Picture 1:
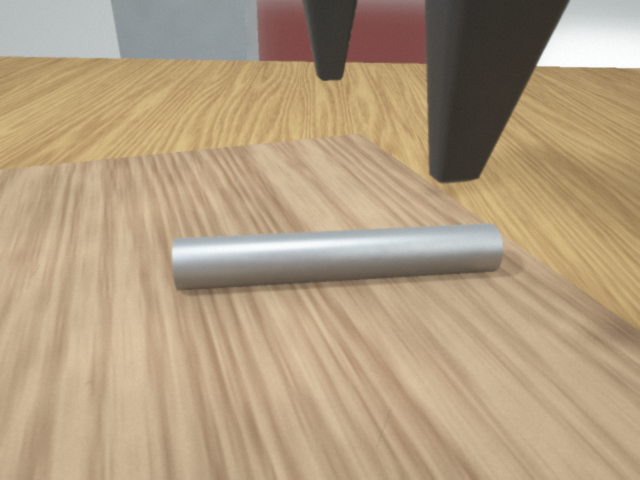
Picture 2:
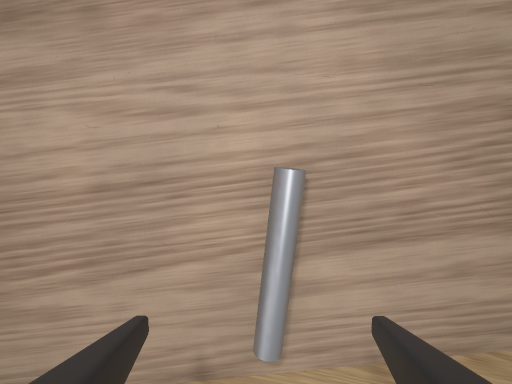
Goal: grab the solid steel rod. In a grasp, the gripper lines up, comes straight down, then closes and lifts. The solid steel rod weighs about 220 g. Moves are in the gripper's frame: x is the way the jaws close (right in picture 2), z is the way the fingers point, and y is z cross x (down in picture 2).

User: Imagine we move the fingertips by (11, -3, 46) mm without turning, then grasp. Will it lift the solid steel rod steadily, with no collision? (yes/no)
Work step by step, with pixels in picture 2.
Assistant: Open fingertips: (197, 270) and (360, 270)
Their height above the table: 16 mm
Way in: clear.
The fingers overlap it by 2 mm from their tips.
They meet a corner or a slope.
That's too steep for friction to hold.
Answer: no

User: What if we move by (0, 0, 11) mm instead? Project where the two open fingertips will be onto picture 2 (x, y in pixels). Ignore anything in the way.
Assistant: (157, 310) and (362, 310)

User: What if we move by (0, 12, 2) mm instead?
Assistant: (152, 347) and (368, 348)

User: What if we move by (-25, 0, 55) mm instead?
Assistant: (141, 270) and (295, 270)

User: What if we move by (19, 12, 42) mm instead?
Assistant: (211, 299) and (376, 299)

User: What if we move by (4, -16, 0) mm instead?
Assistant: (155, 288) and (383, 288)

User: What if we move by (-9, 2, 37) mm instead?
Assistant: (157, 288) and (328, 287)
